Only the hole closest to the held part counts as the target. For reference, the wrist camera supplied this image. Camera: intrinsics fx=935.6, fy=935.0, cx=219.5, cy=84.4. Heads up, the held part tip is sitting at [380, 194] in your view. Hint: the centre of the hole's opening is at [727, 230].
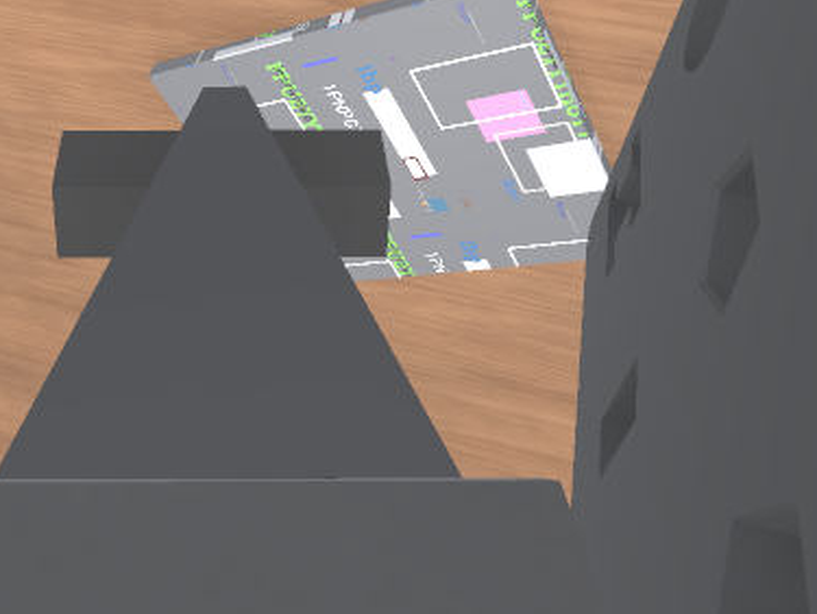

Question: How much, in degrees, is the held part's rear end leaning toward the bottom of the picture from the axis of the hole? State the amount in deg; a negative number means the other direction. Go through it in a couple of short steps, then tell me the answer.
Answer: Leading end at [380, 194]
30 mm back along its center line: [166, 195]
If it were straight, that would be at [179, 146]
The difference has a component of 48.6 px toward the bottom of the picture
At about 6.94 px/mm, that's 48.6 / 6.94 = 7.0 mm
Its rear end leans asin(7.0 / 30) = 13° that way, so its leading end points toward the top of the picture
Final answer: +13

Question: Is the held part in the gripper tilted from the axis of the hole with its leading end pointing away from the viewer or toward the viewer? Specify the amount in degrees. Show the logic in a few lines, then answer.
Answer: If it were straight, the held part would be seen about 93° from end-on
It's seen about 81° from end-on
Its rear end leans 93 - 81 = 12° toward the viewer, so its leading end points away from the viewer
Final answer: away, 12°

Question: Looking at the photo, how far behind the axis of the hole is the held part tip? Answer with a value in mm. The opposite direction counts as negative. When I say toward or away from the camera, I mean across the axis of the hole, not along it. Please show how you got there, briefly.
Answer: Leading end at [380, 194], hole at [727, 230]
Gap along the axis ≈ 44.5 mm
Pushed straight in, it lands at [720, 276]
Its miss has a component of 3.0 px toward the viewer
Scale that way ≈ 2.39 px/mm
Offset = 3.0 / 2.39 = 1.3 mm
Final answer: -1.3

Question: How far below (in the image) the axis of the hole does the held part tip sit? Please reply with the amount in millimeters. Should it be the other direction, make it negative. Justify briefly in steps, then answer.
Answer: Leading end at [380, 194], hole at [727, 230]
Gap along the axis ≈ 44.5 mm
Pushed straight in, it lands at [720, 276]
Its miss has a component of 46.6 px toward the bottom of the picture
Scale that way ≈ 7.69 px/mm
Offset = 46.6 / 7.69 = 6.1 mm
Final answer: +6.1

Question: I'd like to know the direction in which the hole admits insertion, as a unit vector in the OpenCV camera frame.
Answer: [0.95, 0.21, -0.24]

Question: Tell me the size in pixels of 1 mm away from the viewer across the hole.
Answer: 2.4

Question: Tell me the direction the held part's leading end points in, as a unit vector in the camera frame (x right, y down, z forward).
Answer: [1.00, -0.01, -0.01]
